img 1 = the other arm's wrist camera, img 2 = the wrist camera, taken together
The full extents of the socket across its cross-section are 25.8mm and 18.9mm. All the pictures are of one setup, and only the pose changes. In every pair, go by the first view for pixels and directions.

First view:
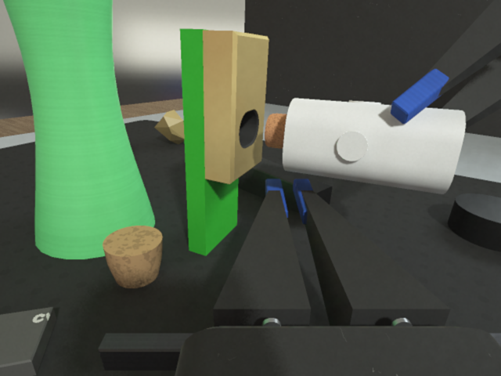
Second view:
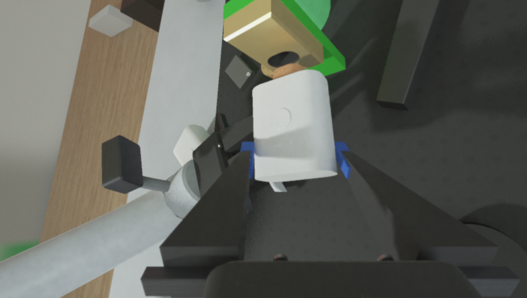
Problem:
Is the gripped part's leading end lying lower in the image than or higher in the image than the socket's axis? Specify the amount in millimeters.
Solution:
Higher, 1 mm
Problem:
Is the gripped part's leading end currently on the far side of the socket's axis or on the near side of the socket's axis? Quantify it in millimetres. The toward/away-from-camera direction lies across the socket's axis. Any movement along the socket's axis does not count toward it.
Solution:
Far side, 4 mm
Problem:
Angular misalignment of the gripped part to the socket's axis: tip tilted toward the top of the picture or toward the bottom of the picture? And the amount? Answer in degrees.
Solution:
Down, 2°
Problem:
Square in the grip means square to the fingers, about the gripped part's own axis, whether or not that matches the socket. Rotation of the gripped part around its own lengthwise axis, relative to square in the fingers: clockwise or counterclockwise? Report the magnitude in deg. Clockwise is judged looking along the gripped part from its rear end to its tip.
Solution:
Counterclockwise, 31°
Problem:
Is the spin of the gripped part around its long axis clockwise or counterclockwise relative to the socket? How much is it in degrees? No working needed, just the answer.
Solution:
Clockwise, 7°
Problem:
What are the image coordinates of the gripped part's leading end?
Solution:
(271, 130)

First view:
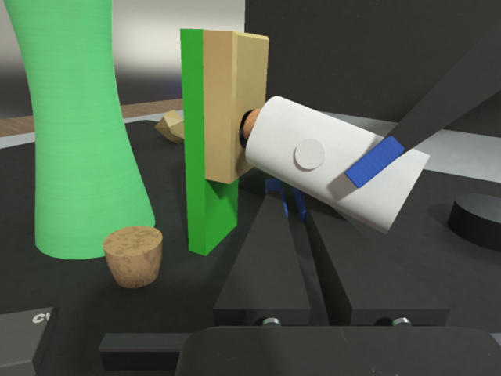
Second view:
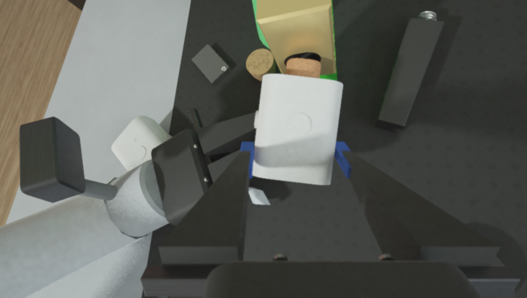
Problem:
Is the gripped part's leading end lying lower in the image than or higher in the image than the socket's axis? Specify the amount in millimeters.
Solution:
Higher, 2 mm
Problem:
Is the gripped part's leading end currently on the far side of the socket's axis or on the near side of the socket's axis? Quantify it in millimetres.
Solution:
Far side, 1 mm
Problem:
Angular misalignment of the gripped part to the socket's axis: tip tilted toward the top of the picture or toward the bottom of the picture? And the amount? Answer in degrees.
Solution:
Up, 14°
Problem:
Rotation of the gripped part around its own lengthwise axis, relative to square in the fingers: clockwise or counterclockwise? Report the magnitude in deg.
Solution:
Counterclockwise, 1°
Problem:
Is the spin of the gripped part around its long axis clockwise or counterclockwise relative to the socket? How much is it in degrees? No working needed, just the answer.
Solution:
Clockwise, 18°
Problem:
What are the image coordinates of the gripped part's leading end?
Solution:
(255, 125)

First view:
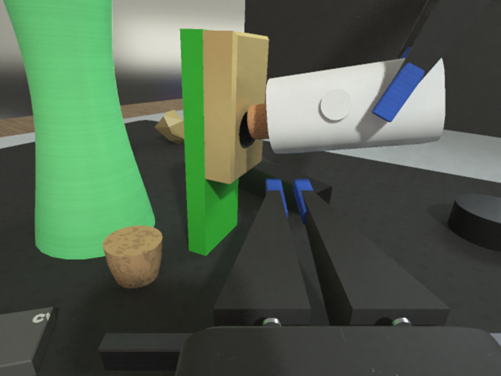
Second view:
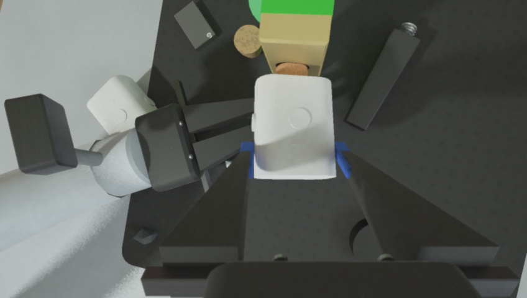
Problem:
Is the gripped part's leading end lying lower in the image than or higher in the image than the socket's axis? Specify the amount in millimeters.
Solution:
Higher, 4 mm
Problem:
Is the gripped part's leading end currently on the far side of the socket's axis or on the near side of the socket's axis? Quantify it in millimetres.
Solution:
Near side, 1 mm
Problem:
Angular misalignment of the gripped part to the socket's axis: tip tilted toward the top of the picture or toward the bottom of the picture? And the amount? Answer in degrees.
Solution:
Down, 13°
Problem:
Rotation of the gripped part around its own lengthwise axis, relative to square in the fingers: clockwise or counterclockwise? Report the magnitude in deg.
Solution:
Clockwise, 8°
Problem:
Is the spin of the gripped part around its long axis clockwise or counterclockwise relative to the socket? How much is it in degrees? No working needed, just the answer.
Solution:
Clockwise, 15°
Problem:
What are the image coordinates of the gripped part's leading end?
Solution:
(254, 123)

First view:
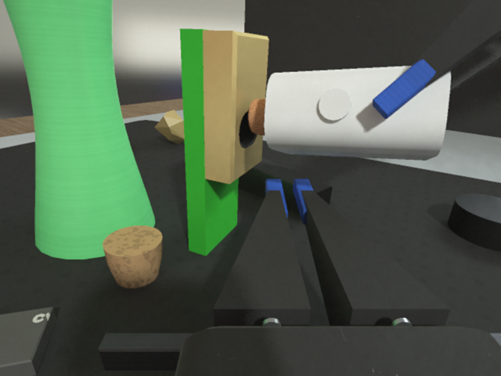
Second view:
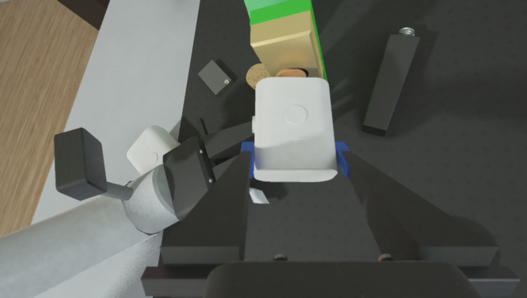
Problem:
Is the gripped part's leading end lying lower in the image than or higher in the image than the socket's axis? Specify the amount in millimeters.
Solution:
Higher, 7 mm
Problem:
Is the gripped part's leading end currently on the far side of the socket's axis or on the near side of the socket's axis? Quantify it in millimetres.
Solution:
Near side, 2 mm
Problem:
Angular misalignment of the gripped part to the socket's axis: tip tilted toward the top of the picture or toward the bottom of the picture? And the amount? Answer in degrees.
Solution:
Down, 6°
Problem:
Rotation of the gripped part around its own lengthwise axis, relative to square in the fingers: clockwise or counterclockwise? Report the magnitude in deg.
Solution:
0°
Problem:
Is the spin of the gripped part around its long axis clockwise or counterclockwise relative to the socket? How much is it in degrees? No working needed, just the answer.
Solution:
Clockwise, 19°
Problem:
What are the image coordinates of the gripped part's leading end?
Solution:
(256, 117)
